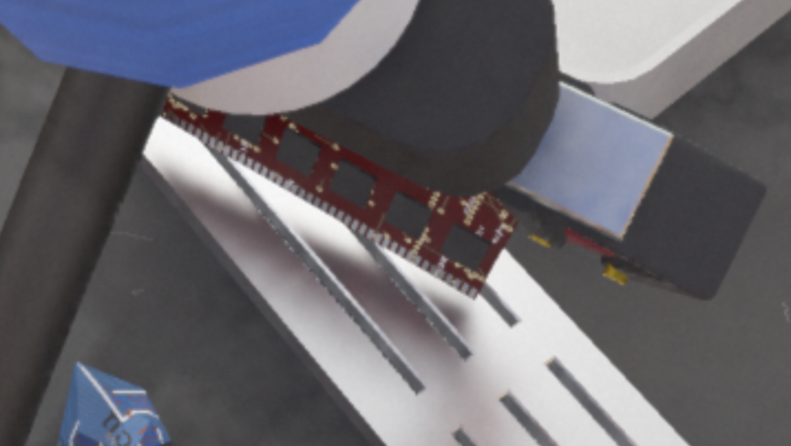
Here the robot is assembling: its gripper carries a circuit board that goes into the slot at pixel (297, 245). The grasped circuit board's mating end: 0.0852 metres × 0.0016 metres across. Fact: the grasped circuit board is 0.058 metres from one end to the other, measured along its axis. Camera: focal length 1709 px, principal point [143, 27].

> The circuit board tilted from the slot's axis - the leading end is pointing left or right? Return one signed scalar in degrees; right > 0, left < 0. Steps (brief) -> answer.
Leading end at [311, 203]
20 mm back along its center line: [331, 150]
If it were straight, that would be at [320, 157]
The difference has a component of 9.9 px right
At about 4.56 px/mm, that's 9.9 / 4.56 = 2.2 mm
Its tail end leans asin(2.2 / 20) = 6° that way, so its leading end points left
Final answer: -6
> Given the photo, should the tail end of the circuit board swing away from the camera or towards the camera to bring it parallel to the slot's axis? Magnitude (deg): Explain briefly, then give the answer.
Leading end at [311, 203]
20 mm back along its center line: [331, 150]
If it were straight, that would be at [320, 157]
The difference has a component of 9.9 px away from the camera
At about 3.82 px/mm, that's 9.9 / 3.82 = 2.6 mm
Its tail end leans asin(2.6 / 20) = 7° that way, so its leading end points towards the camera
Final answer: Towards, 7 degrees
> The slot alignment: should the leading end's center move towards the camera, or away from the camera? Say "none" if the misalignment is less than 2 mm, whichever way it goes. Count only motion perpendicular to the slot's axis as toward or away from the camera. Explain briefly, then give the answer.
Leading end at [311, 203], slot at [297, 245]
Gap along the axis ≈ 4.6 mm
Pushed straight in, it lands at [309, 213]
Its miss has a component of 34.1 px away from the camera
Scale that way ≈ 3.77 px/mm
Offset = 34.1 / 3.77 = 9.0 mm
Final answer: Towards
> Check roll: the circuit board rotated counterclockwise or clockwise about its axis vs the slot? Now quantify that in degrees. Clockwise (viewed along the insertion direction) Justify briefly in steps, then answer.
Across its leading end, its midline runs from [161, 116] to [468, 294]
Matched to the slot, that would run from [205, 83] to [427, 335]
So it's rolled about 22° counterclockwise
Final answer: Counterclockwise, 22 degrees
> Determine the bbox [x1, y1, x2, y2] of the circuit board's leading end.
[160, 114, 469, 296]
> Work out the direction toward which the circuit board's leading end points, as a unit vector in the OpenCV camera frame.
[-0.16, 0.66, 0.73]
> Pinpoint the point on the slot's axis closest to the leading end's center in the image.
[299, 235]
